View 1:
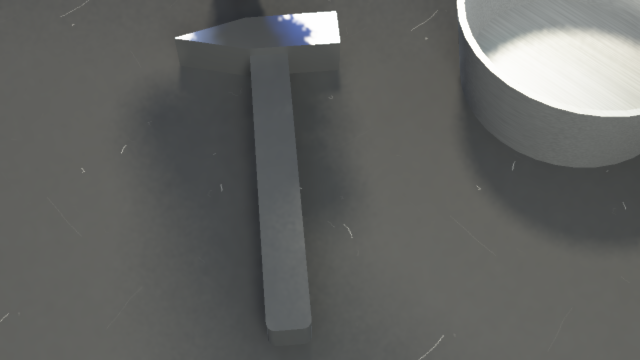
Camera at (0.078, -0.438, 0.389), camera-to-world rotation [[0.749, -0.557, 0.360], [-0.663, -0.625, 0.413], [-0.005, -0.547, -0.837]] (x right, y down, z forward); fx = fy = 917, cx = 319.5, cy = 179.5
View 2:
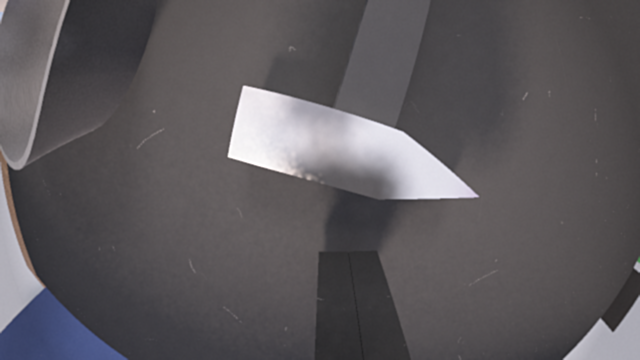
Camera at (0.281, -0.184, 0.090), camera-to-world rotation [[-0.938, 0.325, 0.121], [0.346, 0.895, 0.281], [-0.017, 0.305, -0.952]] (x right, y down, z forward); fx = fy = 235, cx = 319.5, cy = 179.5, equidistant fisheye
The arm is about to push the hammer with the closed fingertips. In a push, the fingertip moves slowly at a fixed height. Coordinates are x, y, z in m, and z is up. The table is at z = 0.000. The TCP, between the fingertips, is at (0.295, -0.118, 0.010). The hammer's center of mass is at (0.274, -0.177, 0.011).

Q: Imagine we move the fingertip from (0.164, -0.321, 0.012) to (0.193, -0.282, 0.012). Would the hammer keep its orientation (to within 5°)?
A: Yes
